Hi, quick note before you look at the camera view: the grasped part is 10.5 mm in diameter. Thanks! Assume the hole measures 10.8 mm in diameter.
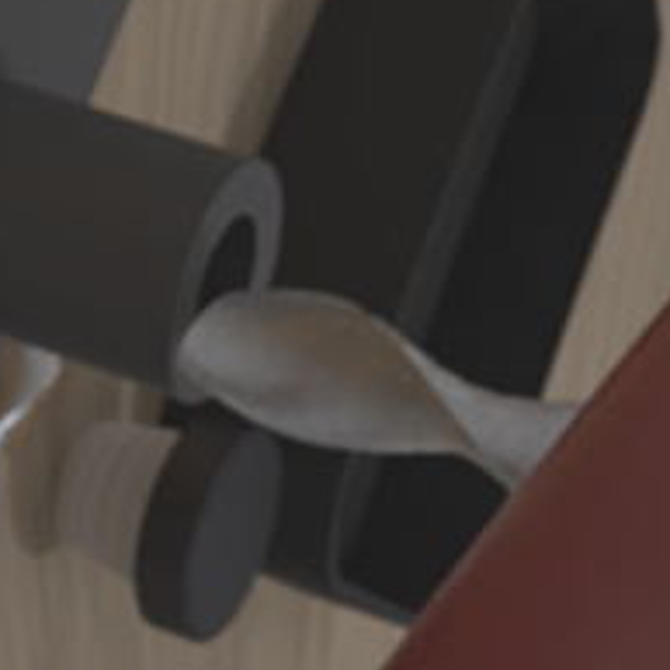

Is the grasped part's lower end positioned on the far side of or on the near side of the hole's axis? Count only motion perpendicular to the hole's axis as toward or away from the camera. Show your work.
Leading end at x=212, y=330, hole at x=227, y=281
Gap along the axis ≈ 2.4 mm
Pushed straight in, it lands at x=184, y=321
Its miss has a component of 28.8 px to the near side
Scale that way ≈ 4.66 px/mm
Offset = 28.8 / 4.66 = 6.2 mm
=> near side
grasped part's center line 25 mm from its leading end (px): x=514, y=436
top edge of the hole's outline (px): x=249, y=214
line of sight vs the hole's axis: 69°
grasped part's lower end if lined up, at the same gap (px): x=253, y=290
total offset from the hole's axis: 7.2 mm
